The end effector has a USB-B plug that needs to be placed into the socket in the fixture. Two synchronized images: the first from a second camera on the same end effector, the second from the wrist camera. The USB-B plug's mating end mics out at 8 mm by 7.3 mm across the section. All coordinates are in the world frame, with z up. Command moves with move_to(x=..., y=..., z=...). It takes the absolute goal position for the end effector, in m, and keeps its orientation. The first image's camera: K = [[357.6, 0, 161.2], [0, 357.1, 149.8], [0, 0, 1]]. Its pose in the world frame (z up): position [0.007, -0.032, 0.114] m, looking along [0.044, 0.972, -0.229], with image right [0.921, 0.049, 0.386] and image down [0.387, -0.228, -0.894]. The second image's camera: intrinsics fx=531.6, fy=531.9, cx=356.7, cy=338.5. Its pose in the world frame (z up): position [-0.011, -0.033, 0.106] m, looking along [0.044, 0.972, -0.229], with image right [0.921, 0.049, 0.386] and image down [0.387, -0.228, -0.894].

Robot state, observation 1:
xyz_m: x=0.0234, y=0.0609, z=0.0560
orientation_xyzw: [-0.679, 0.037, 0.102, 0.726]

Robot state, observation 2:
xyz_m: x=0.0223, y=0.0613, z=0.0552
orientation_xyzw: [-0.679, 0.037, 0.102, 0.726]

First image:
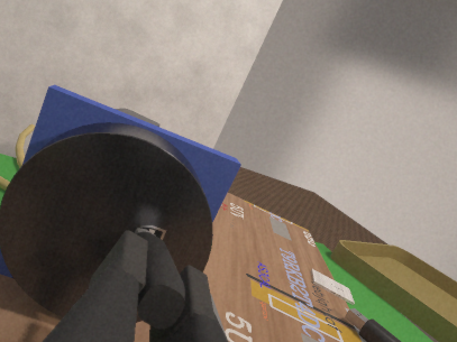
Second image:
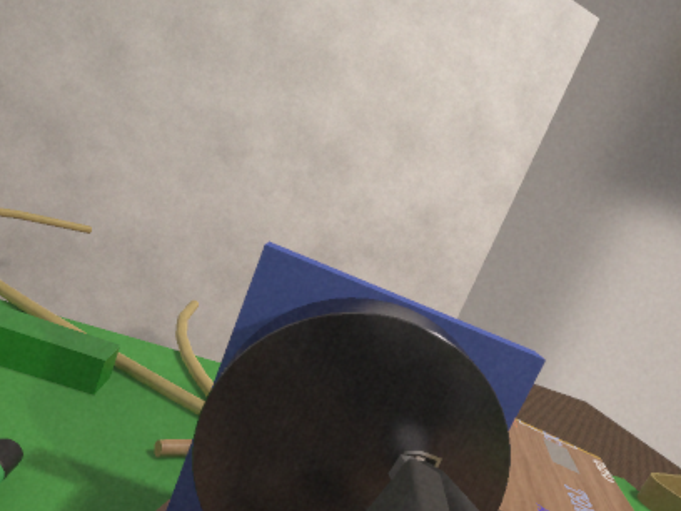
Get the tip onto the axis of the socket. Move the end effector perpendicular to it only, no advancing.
move_to(x=0.0254, y=0.0616, z=0.0554)

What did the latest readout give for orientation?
[-0.679, 0.037, 0.102, 0.726]
